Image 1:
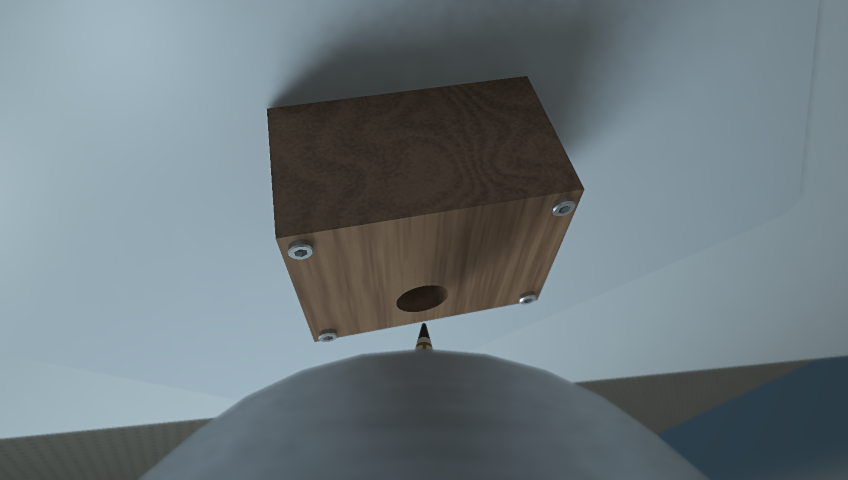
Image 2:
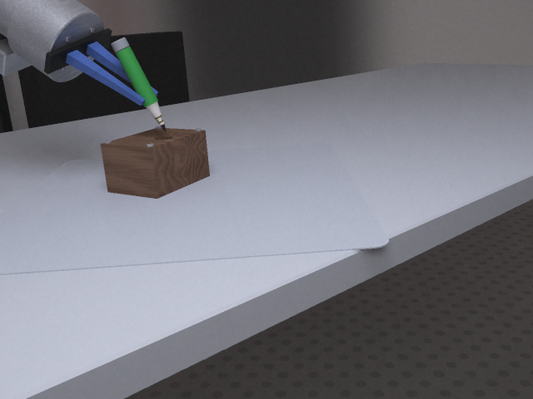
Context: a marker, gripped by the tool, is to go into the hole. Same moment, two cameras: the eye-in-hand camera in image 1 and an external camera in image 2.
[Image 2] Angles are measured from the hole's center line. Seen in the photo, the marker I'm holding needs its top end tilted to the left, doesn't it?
No

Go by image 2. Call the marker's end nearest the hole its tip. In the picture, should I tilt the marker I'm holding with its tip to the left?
Yes

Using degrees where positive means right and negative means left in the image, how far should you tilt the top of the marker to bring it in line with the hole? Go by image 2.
21°

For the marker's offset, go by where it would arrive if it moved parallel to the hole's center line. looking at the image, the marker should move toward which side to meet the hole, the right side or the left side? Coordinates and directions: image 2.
the left side

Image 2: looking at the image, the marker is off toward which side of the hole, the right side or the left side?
the right side

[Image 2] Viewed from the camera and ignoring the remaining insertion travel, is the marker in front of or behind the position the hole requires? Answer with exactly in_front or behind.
in_front
